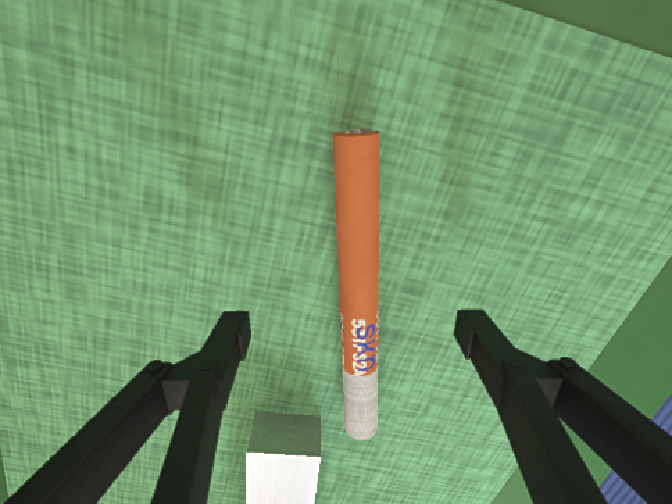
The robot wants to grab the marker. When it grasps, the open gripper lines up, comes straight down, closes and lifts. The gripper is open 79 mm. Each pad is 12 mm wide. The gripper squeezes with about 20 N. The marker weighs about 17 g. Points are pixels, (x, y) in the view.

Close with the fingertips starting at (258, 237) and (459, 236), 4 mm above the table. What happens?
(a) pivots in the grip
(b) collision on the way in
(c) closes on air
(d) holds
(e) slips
d
